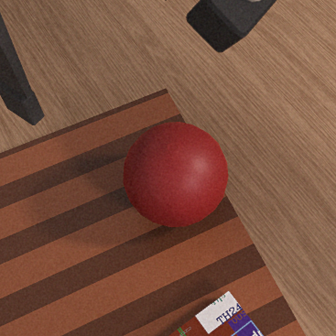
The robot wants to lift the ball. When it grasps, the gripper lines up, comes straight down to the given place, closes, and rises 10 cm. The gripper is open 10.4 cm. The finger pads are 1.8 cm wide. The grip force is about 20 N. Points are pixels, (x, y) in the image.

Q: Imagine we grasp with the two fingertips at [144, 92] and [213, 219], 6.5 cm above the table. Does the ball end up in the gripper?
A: No.
